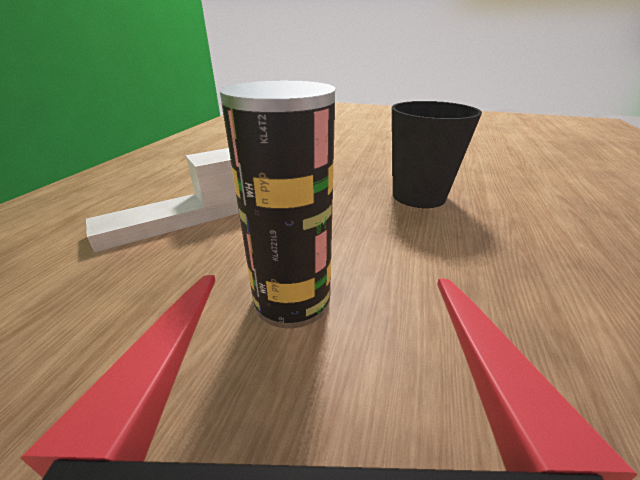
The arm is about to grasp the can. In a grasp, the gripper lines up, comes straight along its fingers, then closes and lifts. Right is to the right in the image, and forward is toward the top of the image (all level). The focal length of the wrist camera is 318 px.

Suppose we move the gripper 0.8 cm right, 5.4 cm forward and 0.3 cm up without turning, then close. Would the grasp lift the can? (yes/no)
no

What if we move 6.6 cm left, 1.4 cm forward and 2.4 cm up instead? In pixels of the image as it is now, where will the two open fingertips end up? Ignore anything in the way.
[59, 212] and [283, 215]

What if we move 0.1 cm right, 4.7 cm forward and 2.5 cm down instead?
[245, 258] and [405, 260]

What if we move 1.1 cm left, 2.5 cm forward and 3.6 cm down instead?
[219, 297] and [390, 300]

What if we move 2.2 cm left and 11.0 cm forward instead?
[225, 178] and [359, 180]
